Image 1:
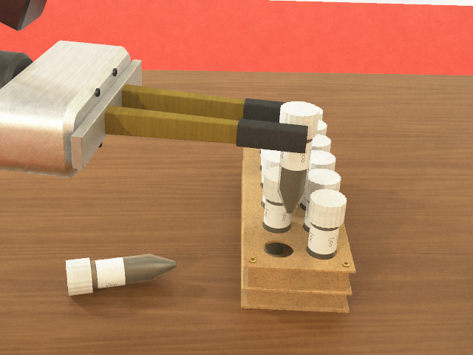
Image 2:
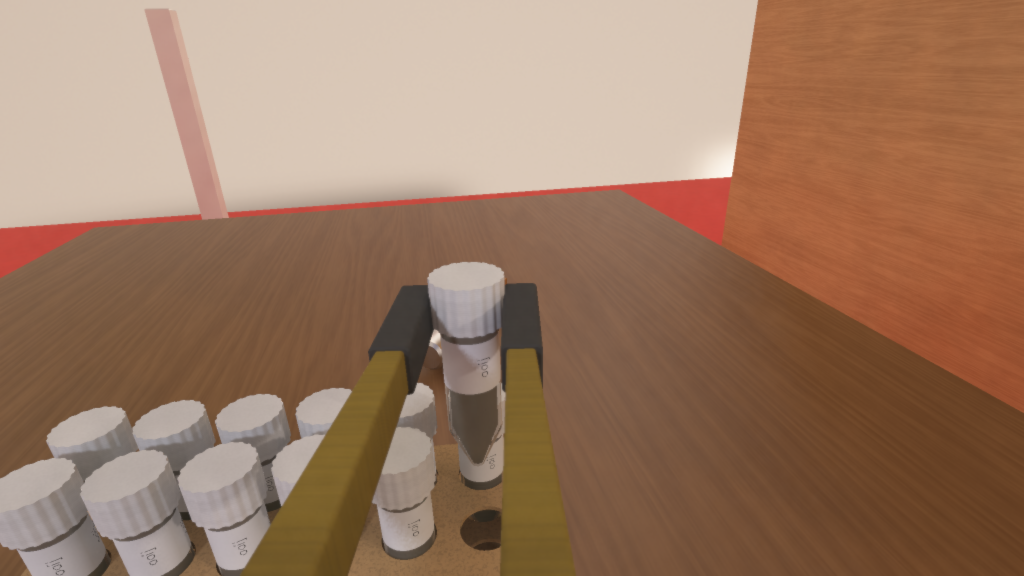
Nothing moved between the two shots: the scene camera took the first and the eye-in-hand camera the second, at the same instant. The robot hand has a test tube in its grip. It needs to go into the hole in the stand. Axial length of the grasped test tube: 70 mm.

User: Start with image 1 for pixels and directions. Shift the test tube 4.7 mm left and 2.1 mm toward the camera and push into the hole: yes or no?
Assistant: Yes. It's already straight, so go ahead.
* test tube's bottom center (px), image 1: [289, 212]
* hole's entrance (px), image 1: [278, 248]
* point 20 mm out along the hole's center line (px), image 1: [281, 222]
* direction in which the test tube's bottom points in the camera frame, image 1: [-0.05, 0.88, 0.48]
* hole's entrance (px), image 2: [486, 527]
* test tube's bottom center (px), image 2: [478, 461]
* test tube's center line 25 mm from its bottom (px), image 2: [474, 402]
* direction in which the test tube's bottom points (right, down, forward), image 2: [0.02, 0.91, 0.41]
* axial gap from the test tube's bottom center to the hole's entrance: 26.1 mm
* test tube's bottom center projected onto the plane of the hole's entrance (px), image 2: [481, 516]
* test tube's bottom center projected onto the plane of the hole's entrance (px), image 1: [286, 247]
